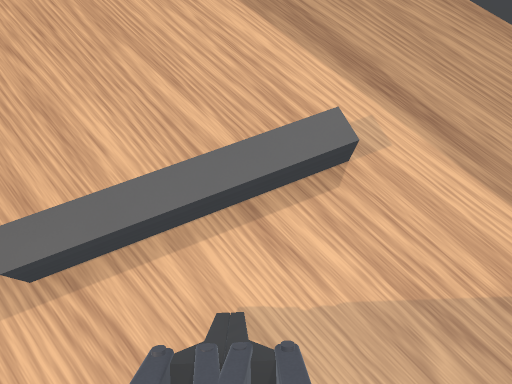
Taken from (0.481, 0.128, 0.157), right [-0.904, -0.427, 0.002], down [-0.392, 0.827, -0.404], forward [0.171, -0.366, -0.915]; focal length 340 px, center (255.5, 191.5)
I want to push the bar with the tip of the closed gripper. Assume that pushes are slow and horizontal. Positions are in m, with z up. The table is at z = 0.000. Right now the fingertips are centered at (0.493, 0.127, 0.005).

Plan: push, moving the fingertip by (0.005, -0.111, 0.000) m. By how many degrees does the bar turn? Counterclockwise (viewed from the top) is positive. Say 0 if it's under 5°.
17

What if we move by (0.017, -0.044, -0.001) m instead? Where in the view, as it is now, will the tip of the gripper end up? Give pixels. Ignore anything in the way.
(241, 219)

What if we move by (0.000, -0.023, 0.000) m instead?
(254, 274)

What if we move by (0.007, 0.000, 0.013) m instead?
(211, 315)
